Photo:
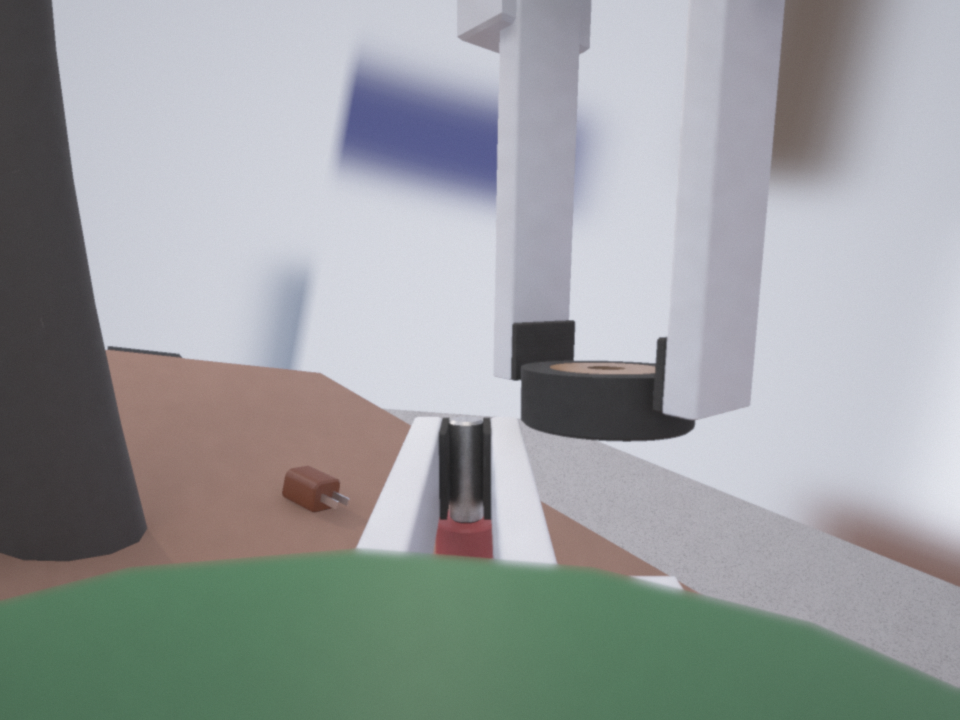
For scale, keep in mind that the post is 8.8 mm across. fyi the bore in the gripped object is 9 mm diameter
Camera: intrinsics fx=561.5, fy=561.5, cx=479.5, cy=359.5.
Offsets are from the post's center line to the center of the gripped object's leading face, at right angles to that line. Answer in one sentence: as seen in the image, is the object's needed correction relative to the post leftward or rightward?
Its needed correction is leftward.
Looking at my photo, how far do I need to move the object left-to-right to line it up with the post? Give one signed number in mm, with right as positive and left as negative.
-34 mm
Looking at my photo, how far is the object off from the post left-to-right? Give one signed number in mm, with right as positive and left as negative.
+34 mm
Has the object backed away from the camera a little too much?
No
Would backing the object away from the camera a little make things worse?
No
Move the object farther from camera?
Yes
